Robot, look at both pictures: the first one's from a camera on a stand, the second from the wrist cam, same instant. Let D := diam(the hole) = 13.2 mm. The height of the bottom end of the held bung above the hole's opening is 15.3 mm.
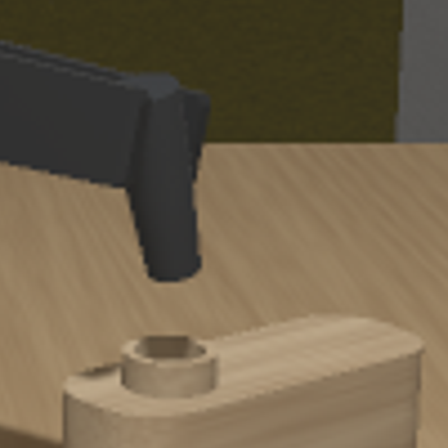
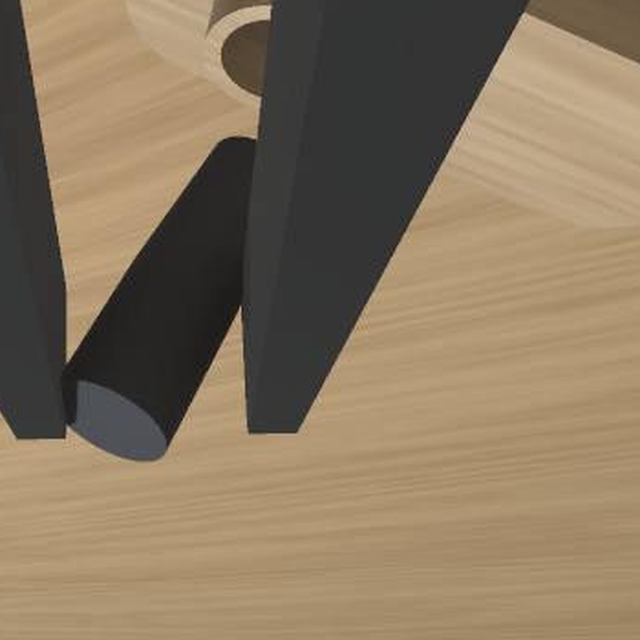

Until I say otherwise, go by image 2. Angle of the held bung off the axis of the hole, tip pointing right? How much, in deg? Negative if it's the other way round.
+15
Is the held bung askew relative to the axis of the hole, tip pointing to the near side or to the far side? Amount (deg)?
far side, 4°
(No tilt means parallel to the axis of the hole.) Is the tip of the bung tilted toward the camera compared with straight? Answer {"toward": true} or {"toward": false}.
{"toward": false}
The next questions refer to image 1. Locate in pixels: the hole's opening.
[170, 350]
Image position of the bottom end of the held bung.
[174, 270]
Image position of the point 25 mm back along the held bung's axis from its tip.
[152, 145]
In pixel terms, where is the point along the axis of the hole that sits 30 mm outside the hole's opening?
[175, 191]
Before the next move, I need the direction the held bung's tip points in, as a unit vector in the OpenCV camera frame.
[0.13, 0.88, 0.45]
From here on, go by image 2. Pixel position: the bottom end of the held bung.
[252, 170]
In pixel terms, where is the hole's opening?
[276, 62]
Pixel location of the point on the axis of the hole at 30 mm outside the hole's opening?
[231, 280]
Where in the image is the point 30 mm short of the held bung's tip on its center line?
[134, 376]
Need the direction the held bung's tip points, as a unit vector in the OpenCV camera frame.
[0.43, -0.80, 0.41]
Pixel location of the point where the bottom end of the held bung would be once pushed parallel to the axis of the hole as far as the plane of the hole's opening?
[274, 64]
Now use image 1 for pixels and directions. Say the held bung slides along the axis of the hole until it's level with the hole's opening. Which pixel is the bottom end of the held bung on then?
[171, 350]
